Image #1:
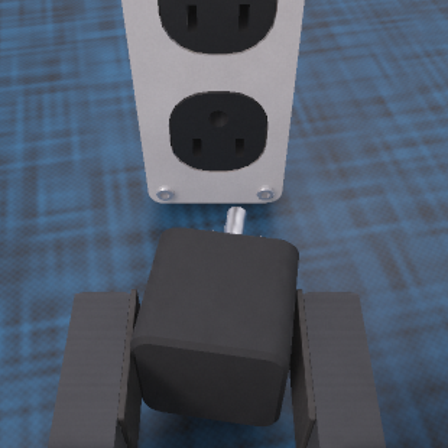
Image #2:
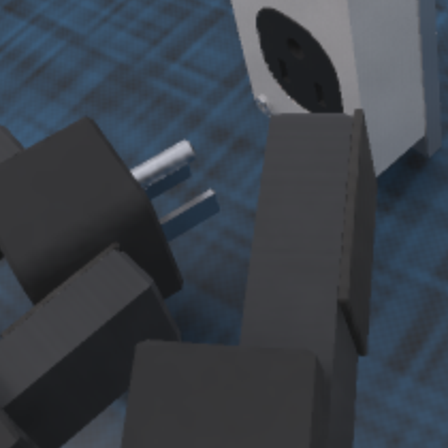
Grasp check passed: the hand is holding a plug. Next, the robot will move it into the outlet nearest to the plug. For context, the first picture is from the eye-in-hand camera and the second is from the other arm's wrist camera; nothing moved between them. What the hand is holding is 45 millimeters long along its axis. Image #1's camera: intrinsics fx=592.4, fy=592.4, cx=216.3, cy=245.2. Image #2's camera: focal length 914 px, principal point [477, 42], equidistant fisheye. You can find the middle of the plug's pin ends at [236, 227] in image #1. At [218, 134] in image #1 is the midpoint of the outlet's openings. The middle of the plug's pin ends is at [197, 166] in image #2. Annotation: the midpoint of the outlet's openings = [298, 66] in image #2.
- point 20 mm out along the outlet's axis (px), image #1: [218, 184]
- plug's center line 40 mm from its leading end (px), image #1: [212, 366]
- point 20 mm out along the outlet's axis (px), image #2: [234, 115]
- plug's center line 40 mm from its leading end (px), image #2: [37, 259]
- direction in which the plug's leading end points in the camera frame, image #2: [0.74, -0.44, 0.51]
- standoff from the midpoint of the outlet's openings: 35 mm
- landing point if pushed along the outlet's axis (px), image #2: [312, 77]
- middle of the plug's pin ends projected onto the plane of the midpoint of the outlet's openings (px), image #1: [234, 136]

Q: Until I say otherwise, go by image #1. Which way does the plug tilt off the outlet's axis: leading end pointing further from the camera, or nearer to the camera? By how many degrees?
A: further, 1°

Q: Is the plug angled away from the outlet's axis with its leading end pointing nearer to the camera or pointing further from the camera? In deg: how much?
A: further, 1°

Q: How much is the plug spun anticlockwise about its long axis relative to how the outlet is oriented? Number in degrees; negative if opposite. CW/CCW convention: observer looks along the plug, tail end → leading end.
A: 0

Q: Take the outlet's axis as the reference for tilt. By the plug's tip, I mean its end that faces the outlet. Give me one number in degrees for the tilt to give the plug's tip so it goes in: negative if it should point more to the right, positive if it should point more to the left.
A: +9°

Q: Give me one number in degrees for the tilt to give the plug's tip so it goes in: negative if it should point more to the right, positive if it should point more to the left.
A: +9°

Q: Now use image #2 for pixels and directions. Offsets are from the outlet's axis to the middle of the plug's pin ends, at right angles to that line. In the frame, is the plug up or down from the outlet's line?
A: It's down from the line in the frame.

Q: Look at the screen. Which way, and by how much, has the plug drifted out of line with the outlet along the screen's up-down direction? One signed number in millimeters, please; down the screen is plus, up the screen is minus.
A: +4 mm

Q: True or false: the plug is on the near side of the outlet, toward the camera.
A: True

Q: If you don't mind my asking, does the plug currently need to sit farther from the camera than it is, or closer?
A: farther
